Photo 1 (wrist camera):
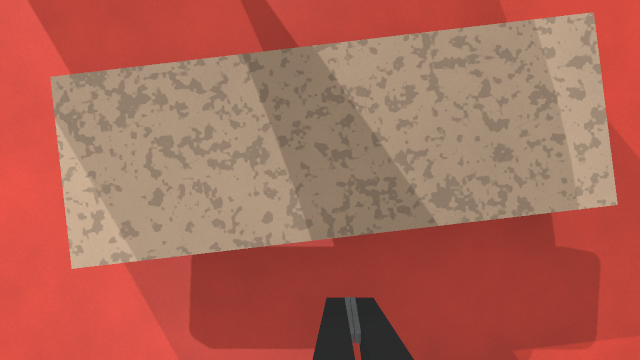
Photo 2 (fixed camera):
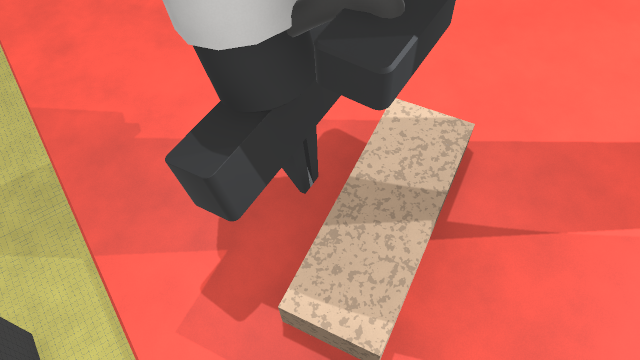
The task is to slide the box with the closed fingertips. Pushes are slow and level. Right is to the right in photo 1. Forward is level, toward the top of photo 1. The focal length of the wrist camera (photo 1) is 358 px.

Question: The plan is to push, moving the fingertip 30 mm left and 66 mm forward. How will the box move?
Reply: It slides, and turns clockwise by about 25° (seen from above).
